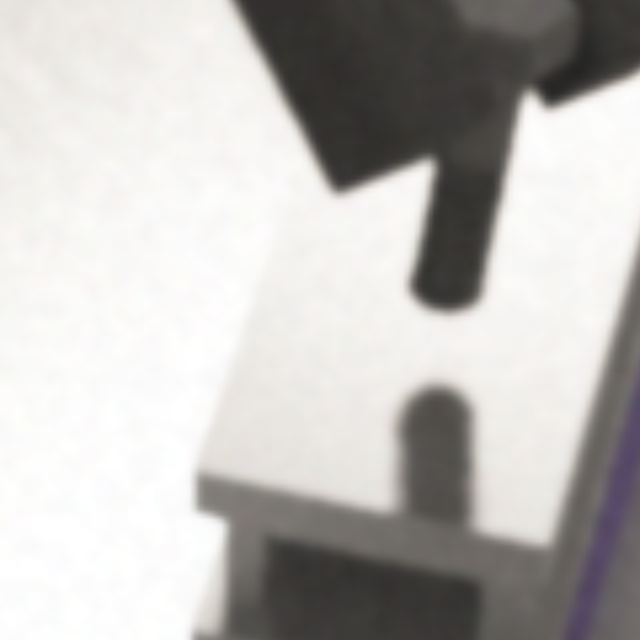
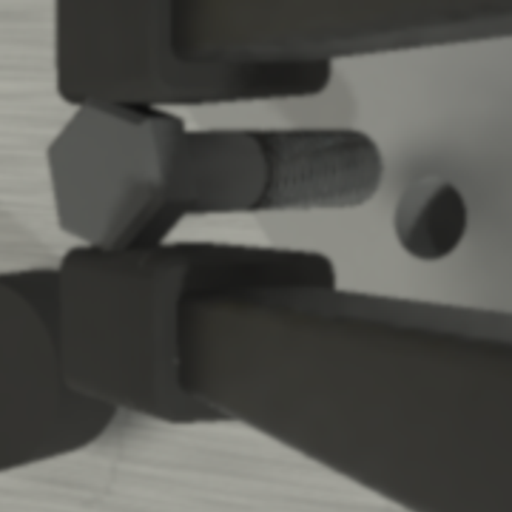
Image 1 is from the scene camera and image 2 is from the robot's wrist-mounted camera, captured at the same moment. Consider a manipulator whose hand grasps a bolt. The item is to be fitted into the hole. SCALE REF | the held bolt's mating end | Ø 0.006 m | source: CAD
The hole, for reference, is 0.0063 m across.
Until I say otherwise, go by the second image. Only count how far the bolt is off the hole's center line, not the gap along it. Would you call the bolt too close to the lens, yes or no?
No
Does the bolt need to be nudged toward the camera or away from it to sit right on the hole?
Toward it
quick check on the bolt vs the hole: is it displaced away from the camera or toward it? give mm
away from the camera, 4.5 mm
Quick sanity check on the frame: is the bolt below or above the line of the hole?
Above
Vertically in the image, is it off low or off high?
High
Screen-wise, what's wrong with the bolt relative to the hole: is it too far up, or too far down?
It's too far up on the screen.
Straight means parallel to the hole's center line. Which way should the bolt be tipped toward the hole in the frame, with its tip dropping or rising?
dropping
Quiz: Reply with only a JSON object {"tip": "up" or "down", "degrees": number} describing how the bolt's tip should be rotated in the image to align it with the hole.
{"tip": "down", "degrees": 7}
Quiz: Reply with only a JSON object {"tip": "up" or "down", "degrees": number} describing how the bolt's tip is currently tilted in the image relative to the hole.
{"tip": "up", "degrees": 7}
